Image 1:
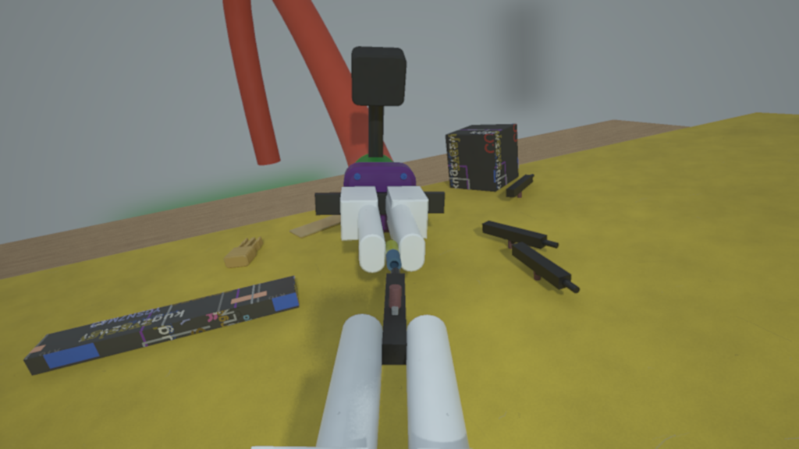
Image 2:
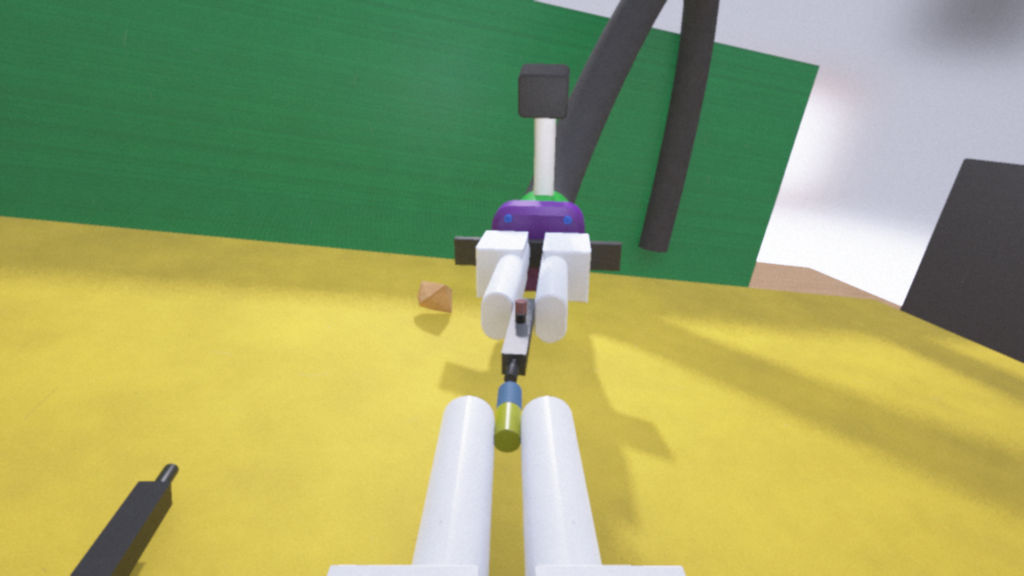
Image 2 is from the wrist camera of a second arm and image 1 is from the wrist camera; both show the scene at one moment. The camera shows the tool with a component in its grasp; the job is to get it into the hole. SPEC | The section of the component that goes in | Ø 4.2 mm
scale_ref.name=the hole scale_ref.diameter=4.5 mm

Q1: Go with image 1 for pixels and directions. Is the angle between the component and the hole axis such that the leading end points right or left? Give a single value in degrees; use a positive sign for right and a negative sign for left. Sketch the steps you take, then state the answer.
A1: Leading end at (395, 271)
50 mm back along its center line: (394, 333)
If it were straight, that would be at (404, 333)
The difference has a component of 10.1 px left
At about 2.86 px/mm, that's 10.1 / 2.86 = 3.5 mm
Its tail end leans asin(3.5 / 50) = 4° that way, so its leading end points right
Answer: 4
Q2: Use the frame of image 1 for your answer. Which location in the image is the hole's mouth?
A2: (394, 264)
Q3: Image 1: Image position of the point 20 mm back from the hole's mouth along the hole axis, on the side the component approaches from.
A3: (397, 284)
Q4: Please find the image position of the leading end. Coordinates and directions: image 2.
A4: (510, 379)
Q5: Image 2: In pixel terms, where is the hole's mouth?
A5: (510, 392)
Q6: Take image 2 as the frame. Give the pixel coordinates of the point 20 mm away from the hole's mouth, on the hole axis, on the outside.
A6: (511, 360)
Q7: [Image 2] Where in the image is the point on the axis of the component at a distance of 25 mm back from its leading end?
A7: (517, 344)
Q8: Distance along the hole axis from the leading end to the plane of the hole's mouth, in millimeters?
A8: 7.3 mm
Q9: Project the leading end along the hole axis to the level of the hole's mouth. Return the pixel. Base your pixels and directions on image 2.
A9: (509, 392)
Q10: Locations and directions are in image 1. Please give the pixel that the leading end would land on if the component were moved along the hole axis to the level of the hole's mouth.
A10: (394, 264)
